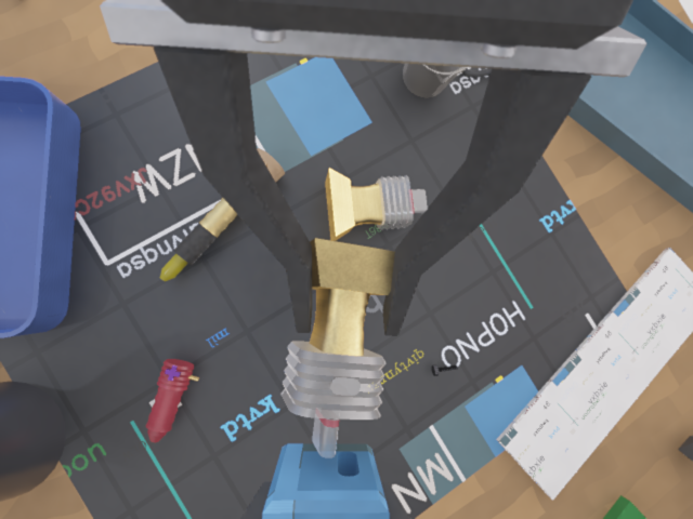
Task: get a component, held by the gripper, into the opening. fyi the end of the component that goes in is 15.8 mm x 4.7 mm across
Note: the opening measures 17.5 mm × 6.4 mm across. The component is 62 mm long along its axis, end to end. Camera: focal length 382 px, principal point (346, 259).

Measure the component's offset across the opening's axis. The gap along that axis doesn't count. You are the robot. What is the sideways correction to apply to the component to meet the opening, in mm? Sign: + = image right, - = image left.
+8 mm
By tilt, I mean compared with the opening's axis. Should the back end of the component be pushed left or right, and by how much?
Left, 6°
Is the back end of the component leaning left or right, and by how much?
Right, 6°
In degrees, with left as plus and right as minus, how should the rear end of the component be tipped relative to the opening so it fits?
+6°
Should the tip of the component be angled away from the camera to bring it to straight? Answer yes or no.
yes
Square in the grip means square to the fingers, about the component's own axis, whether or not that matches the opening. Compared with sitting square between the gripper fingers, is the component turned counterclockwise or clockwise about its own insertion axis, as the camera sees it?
Counterclockwise
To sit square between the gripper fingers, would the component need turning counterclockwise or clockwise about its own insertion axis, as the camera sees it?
Clockwise
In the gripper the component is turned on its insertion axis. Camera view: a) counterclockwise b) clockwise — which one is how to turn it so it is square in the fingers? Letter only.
b
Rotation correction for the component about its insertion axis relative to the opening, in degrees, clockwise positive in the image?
+14
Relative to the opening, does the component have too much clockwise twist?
No.
